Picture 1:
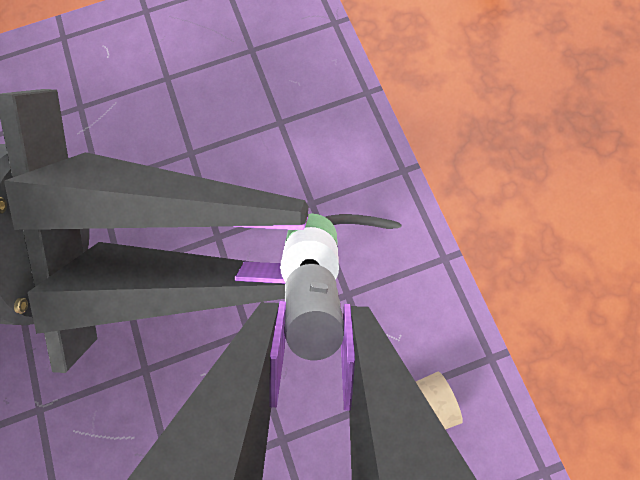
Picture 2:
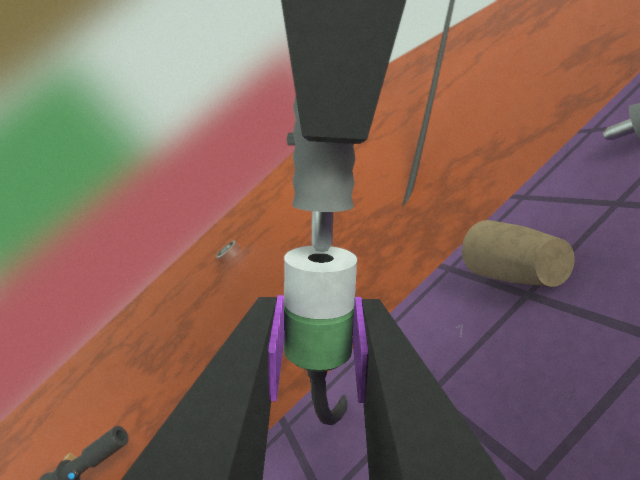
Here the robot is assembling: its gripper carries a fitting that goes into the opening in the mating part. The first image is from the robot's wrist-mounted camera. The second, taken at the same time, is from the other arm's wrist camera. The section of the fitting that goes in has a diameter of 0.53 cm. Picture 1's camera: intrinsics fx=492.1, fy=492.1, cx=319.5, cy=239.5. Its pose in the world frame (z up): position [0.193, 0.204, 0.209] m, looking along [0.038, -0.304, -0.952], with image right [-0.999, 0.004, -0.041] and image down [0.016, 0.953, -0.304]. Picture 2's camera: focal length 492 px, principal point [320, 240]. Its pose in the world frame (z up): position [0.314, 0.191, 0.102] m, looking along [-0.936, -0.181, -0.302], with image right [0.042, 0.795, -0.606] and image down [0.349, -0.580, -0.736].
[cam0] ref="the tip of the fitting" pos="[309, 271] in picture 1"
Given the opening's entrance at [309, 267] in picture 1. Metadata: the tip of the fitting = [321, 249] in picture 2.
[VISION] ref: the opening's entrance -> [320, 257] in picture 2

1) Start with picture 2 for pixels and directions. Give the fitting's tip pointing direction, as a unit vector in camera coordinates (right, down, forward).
[-0.02, 0.96, 0.27]
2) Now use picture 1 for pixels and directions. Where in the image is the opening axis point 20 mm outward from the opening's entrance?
[307, 298]
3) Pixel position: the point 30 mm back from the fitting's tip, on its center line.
[313, 322]
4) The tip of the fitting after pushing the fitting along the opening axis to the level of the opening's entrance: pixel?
[309, 268]
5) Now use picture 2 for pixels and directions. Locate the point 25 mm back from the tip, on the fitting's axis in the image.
[324, 146]
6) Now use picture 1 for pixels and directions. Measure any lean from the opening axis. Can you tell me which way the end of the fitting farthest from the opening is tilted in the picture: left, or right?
Right
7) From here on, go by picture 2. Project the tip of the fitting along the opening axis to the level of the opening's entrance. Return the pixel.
[321, 258]
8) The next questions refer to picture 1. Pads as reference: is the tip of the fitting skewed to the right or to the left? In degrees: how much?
Left, 4°
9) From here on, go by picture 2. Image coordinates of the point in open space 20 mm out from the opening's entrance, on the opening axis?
[323, 178]
